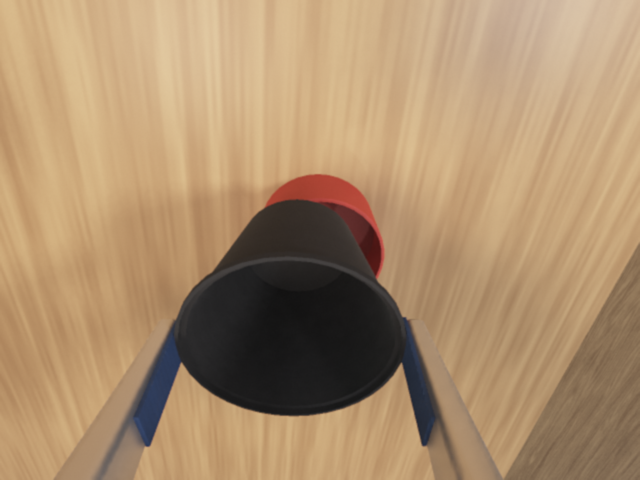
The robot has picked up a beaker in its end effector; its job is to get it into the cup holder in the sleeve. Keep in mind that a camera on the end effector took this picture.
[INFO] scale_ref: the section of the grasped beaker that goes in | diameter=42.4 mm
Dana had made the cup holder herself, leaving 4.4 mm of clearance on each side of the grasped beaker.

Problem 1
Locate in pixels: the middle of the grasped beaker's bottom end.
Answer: [298, 249]
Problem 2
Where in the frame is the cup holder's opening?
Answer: [319, 259]
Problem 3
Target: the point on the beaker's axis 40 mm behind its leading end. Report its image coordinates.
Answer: [292, 326]
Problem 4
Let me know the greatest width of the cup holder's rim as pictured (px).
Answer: 125 px
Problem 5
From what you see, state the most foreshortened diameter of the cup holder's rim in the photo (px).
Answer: 106 px
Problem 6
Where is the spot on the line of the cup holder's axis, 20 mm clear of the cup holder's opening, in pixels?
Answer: [321, 288]
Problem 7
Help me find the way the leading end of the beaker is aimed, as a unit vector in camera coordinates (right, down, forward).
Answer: [-0.01, -0.54, 0.84]
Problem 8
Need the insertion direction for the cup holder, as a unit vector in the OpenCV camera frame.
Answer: [-0.03, -0.48, 0.88]
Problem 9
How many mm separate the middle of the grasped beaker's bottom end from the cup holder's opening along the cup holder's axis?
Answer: 7 mm
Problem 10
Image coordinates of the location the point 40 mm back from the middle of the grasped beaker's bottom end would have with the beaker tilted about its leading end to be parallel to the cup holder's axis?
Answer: [295, 319]
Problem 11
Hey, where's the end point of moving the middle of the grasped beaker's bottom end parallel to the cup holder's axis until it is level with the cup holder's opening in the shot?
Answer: [298, 240]
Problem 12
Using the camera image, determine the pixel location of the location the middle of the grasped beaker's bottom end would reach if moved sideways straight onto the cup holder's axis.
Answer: [319, 268]
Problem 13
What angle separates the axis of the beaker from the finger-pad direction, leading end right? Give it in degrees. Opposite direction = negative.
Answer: 0
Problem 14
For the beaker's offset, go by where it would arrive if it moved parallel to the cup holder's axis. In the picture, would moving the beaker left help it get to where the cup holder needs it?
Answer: No
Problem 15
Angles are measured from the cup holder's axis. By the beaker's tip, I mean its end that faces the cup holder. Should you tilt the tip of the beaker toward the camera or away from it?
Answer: away
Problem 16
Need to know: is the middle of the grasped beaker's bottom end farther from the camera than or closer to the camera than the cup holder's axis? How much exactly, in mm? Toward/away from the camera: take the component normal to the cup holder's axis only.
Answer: Closer, 9 mm
